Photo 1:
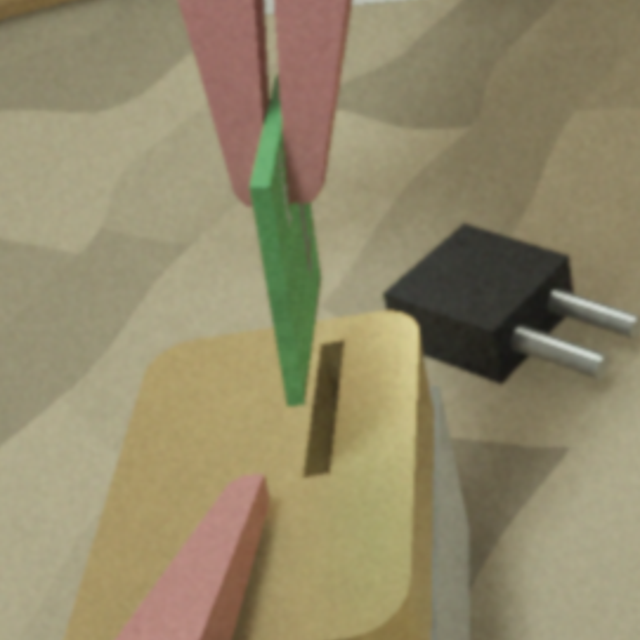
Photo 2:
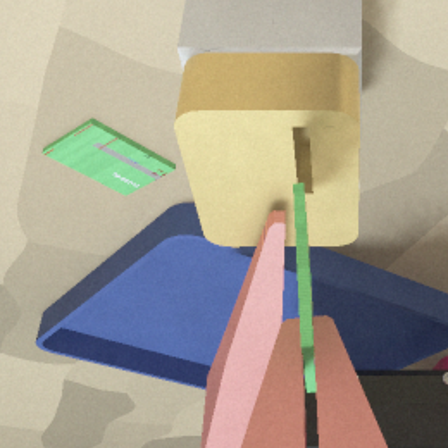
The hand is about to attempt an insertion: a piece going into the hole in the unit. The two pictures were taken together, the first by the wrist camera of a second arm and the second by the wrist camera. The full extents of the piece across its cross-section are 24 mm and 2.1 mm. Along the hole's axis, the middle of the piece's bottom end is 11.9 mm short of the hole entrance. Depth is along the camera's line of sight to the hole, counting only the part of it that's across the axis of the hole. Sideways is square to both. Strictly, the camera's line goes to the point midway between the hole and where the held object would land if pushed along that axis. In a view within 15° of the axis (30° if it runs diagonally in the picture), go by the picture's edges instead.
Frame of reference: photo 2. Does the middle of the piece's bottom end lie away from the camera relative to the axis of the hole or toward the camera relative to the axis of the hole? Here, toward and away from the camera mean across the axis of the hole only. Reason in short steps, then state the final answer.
Photo 2: leading end at (301, 213), hole at (303, 161)
Photo 1: leading end at (305, 339), hole at (325, 404)
Let g be the gap along the axis, d the offset away from photo 2's camera, and s the offset to the right in photo 2
s ≈ 0.0 mm
In photo 2 it looks 10.4 mm out along the axis: 0.83 g + 0.56 d = 10.4
In photo 1 it looks 8.4 mm out along the axis: 0.76 g - 0.62 d - 0.2 s = 8.4
Solving: g = 11.9 mm, d = 1.0 mm
Final answer: away
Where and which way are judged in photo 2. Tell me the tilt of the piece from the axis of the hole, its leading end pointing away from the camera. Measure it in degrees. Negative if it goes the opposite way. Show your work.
Leading end at (301, 213)
30 mm back along its center line: (309, 360)
If it were straight, that would be at (294, 359)
The difference has a component of 1.0 px away from the camera
At about 2.08 px/mm, that's 1.0 / 2.08 = 0.5 mm
Its tail end leans asin(0.5 / 30) = 1° that way, so its leading end points toward the camera
Final answer: -1
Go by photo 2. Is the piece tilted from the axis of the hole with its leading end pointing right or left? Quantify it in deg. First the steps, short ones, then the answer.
Leading end at (301, 213)
30 mm back along its center line: (309, 360)
If it were straight, that would be at (294, 359)
The difference has a component of 14.5 px right
At about 5.57 px/mm, that's 14.5 / 5.57 = 2.6 mm
Its tail end leans asin(2.6 / 30) = 5° that way, so its leading end points left
Final answer: left, 5°
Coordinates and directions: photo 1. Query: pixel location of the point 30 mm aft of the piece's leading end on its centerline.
(274, 140)
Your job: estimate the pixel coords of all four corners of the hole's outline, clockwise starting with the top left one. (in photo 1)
(320, 343), (344, 339), (330, 473), (302, 478)
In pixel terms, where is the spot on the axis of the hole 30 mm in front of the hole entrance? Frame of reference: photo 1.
(275, 219)
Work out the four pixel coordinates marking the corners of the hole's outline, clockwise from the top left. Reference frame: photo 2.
(292, 126), (308, 126), (313, 193), (298, 193)
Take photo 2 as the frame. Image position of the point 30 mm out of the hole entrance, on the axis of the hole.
(297, 294)
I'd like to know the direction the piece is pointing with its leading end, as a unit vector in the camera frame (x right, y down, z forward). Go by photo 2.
[-0.10, -0.79, 0.61]
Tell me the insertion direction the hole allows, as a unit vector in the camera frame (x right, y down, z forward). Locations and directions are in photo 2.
[-0.01, -0.78, 0.63]
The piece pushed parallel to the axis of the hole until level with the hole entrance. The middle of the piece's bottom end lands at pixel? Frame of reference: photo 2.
(303, 164)
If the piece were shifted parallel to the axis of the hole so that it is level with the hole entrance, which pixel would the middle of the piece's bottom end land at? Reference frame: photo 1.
(324, 409)
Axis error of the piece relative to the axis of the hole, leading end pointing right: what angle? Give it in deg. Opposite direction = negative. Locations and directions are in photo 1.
-4
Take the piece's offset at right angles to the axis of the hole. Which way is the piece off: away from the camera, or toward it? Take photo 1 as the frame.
toward
